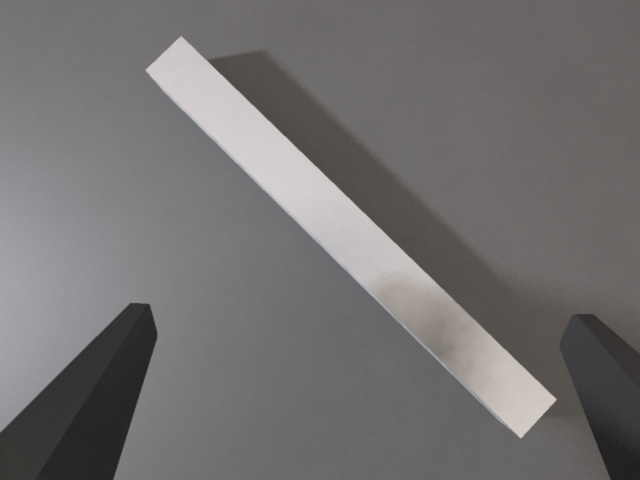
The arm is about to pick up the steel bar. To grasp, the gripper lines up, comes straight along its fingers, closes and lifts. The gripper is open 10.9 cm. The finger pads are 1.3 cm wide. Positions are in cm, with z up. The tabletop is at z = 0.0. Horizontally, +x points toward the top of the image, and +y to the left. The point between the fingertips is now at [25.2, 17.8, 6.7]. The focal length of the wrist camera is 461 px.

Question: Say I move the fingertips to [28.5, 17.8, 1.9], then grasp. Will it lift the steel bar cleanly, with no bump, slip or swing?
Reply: No.

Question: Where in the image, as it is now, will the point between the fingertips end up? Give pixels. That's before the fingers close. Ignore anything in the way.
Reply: [349, 221]

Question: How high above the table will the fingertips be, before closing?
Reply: 1.9 cm

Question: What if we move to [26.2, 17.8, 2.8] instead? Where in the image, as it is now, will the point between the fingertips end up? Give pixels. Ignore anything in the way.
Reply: [351, 280]

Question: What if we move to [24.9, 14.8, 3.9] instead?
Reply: [444, 323]

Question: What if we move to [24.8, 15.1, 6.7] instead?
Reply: [464, 335]

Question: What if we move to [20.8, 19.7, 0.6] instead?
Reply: [300, 420]

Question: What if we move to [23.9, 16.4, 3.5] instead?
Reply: [393, 350]

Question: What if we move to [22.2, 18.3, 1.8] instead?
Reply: [335, 389]
